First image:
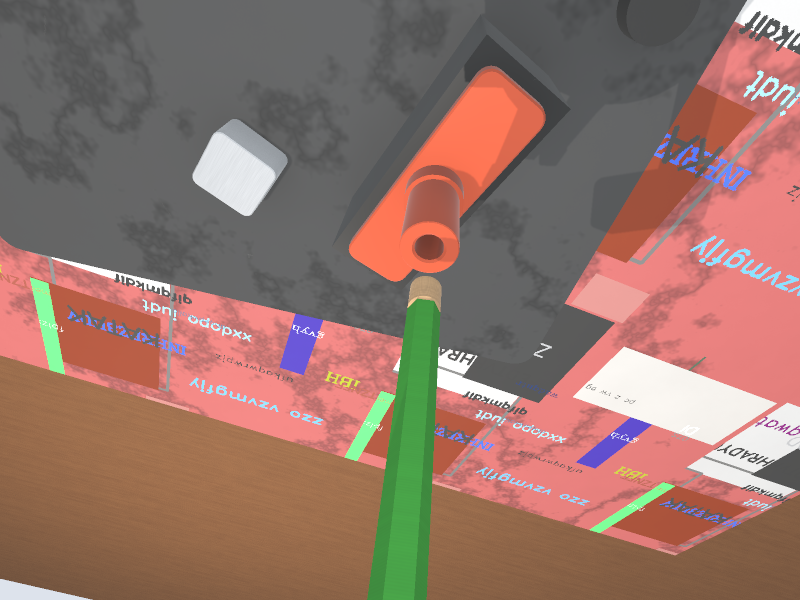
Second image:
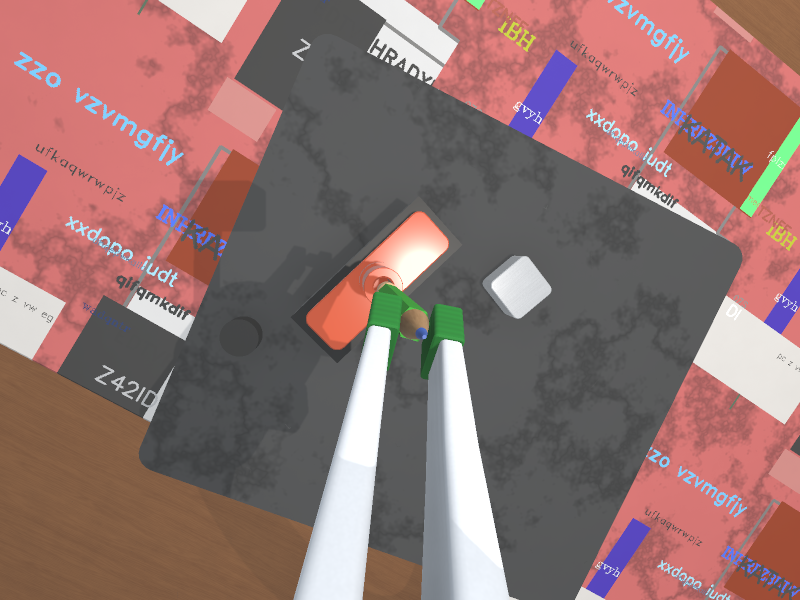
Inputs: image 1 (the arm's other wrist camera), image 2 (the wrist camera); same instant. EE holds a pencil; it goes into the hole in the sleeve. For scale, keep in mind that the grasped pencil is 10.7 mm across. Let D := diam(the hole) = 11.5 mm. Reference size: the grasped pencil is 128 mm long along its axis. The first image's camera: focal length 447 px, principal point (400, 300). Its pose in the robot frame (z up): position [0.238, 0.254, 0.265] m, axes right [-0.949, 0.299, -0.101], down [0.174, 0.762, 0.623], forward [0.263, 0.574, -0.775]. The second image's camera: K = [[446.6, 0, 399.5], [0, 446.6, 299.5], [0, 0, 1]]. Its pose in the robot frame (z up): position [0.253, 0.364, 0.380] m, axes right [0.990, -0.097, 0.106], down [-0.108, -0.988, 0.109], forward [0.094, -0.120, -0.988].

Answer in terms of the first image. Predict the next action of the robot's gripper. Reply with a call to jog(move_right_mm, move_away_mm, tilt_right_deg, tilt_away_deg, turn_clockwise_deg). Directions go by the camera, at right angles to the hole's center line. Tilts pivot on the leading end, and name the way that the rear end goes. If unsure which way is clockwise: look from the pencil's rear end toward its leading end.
jog(-0.2, 0.1, 0, 0, 0)
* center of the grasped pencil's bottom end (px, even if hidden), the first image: (426, 286)
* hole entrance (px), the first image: (429, 248)
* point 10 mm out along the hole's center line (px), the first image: (427, 263)
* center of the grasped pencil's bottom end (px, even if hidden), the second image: (386, 291)
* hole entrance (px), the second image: (383, 287)
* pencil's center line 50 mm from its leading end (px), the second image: (395, 302)
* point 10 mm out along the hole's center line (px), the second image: (384, 288)
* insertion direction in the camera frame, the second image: [-0.11, -0.11, 0.99]
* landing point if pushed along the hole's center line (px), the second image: (383, 287)
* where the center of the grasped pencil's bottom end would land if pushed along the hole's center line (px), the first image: (429, 248)
